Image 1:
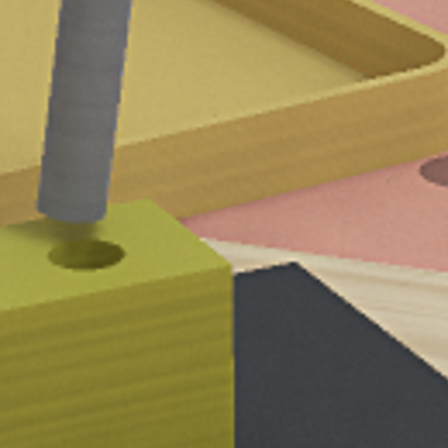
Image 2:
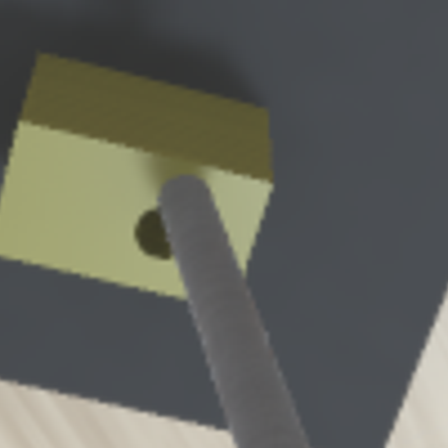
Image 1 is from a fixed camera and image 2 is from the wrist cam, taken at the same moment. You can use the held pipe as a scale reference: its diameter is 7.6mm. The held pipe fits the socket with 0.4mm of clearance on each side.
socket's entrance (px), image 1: (86, 254)
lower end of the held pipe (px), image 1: (70, 211)
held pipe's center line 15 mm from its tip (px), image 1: (86, 79)
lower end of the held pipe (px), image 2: (184, 199)
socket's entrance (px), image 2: (163, 233)
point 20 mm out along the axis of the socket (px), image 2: (159, 296)
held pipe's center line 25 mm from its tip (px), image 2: (213, 280)
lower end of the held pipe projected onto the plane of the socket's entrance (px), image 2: (184, 193)
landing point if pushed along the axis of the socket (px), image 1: (71, 230)
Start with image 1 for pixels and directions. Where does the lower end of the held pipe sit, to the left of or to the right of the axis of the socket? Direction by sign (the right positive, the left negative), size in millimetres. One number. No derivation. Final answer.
-1.5
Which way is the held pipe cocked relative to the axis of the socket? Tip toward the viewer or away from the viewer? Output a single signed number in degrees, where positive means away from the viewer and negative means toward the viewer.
-5
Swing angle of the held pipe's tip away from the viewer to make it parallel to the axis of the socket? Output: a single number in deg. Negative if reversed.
5
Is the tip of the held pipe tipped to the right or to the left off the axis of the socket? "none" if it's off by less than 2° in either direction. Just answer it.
left
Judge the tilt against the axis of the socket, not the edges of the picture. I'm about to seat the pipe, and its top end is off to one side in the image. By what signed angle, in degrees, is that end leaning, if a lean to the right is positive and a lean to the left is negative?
8°
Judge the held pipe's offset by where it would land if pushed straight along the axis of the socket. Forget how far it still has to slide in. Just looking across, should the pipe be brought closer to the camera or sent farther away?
closer
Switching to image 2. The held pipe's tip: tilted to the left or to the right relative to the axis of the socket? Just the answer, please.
left
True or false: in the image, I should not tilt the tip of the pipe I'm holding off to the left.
True
